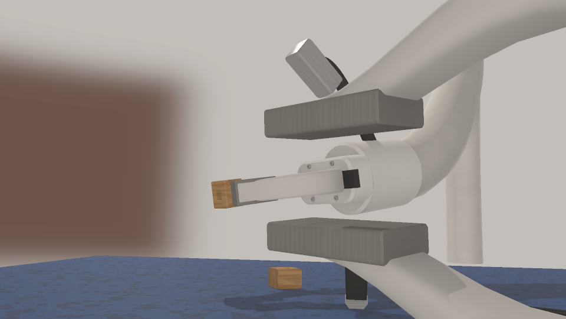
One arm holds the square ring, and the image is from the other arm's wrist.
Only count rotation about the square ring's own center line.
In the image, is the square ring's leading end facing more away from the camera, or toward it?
Toward
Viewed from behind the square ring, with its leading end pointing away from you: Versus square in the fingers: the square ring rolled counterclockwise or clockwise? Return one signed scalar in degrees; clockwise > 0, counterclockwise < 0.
-1
